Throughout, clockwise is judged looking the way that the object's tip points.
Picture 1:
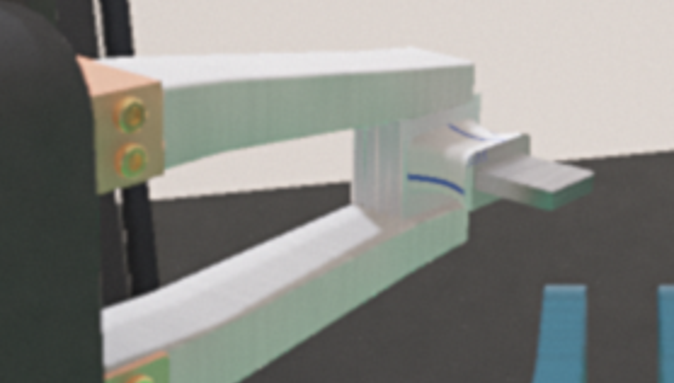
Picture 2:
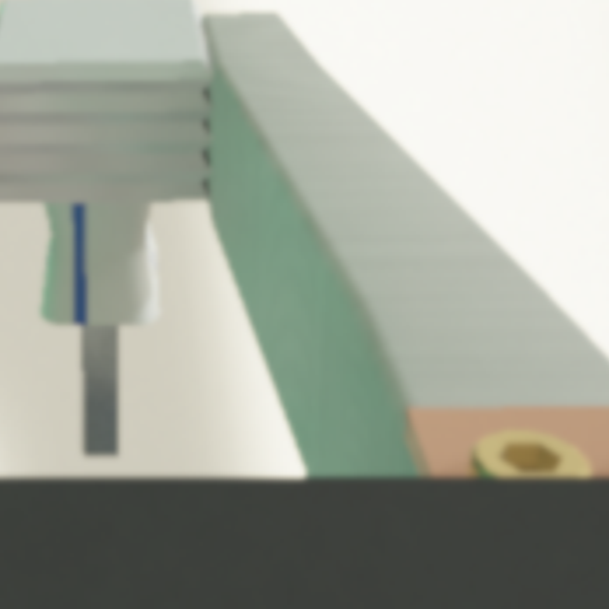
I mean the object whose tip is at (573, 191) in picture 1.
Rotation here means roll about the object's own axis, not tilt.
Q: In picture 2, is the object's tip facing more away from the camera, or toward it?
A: away
